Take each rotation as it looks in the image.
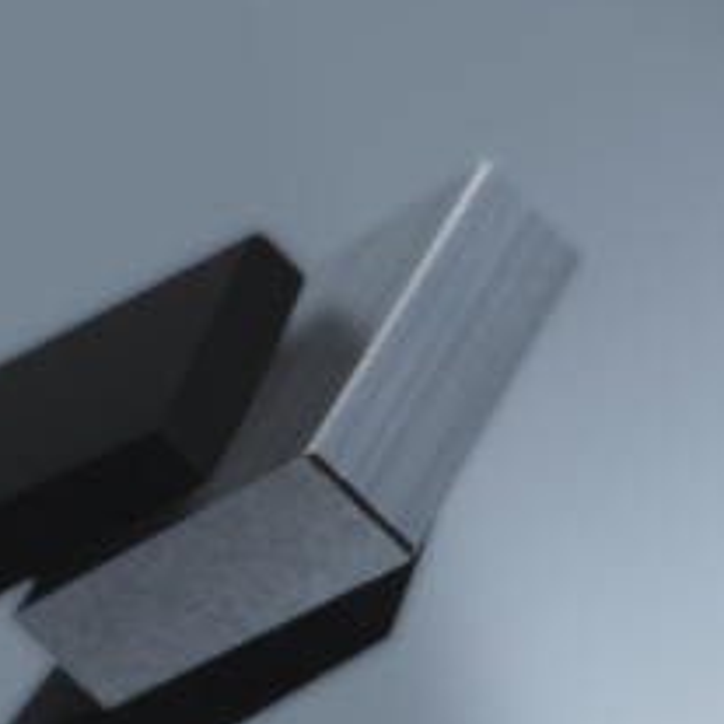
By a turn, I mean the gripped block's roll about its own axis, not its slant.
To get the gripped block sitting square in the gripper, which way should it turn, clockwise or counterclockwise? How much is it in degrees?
Counterclockwise, 4°
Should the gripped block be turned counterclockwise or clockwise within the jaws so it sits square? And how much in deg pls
Counterclockwise, 4°
